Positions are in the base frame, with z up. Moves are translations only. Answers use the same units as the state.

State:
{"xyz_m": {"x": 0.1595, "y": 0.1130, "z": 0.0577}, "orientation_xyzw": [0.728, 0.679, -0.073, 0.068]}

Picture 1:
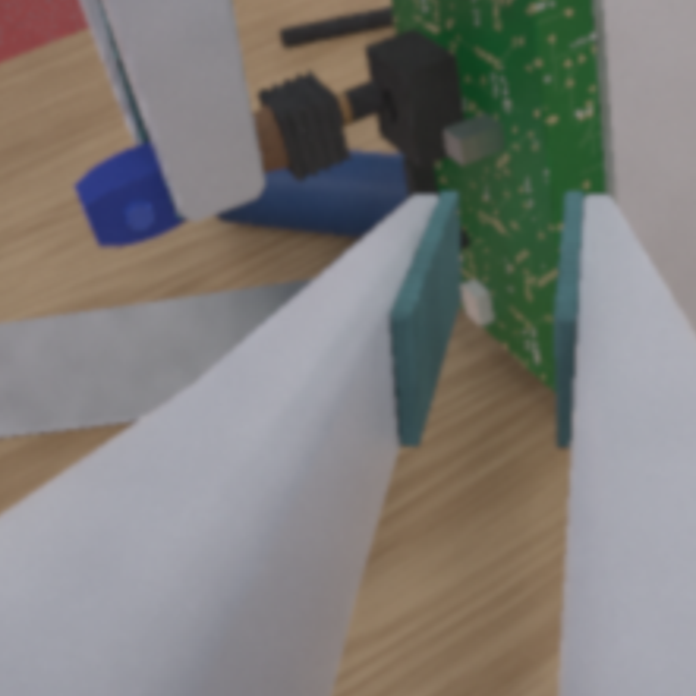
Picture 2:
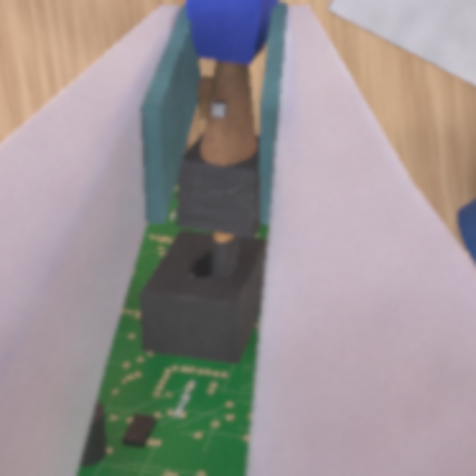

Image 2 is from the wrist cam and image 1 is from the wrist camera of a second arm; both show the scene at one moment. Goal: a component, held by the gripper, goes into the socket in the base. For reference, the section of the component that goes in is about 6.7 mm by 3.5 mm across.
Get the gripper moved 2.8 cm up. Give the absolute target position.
{"x": 0.1595, "y": 0.1130, "z": 0.0857}
